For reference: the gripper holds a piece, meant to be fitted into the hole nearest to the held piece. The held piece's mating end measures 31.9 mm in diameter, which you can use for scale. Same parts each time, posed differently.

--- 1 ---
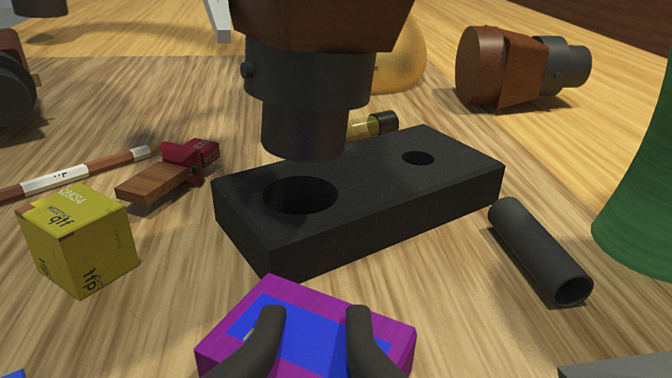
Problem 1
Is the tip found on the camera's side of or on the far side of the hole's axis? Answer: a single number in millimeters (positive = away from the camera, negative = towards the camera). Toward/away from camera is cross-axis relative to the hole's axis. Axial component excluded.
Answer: -9.6
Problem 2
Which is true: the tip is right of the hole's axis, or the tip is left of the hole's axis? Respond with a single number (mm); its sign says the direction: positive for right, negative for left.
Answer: 1.3
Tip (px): (302, 146)
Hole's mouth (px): (300, 194)
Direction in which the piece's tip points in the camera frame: [-0.12, 0.89, 0.43]

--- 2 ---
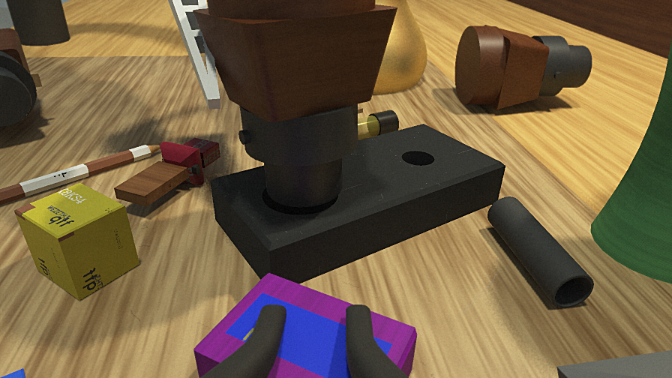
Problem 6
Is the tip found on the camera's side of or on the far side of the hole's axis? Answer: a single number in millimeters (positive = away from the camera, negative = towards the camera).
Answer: -0.9
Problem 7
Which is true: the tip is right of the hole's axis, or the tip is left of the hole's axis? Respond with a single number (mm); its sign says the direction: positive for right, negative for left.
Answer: 2.0
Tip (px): (305, 189)
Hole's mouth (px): (300, 194)
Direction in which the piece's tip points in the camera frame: [0.02, 0.89, 0.46]
